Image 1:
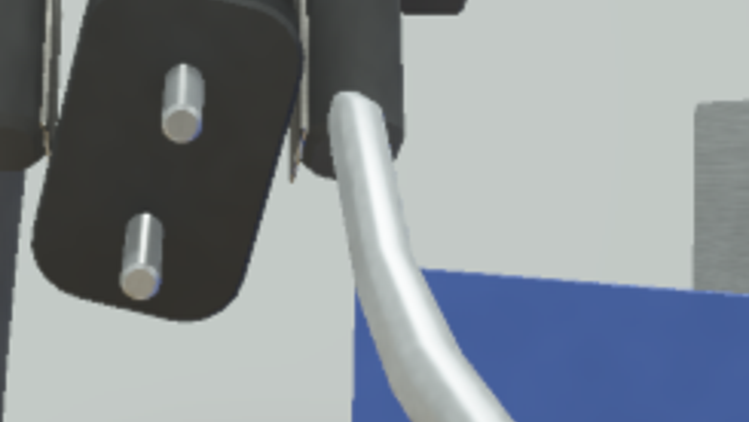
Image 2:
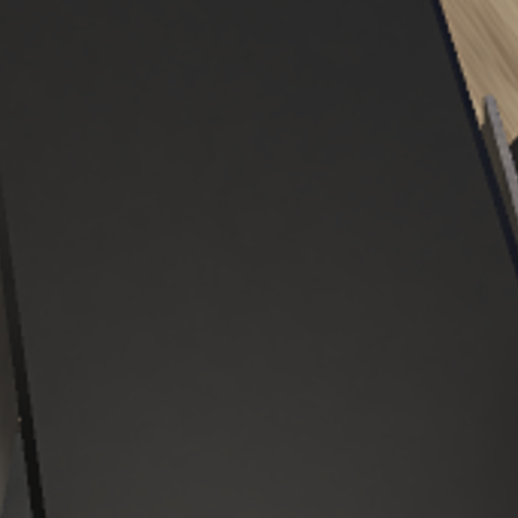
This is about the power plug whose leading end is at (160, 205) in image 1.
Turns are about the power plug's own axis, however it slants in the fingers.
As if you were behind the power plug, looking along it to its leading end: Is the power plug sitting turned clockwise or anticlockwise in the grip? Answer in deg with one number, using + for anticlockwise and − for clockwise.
13
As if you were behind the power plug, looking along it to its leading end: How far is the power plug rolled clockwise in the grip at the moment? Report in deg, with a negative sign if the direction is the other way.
-13
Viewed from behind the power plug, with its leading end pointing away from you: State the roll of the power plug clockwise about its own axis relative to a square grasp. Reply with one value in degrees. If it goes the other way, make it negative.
-13
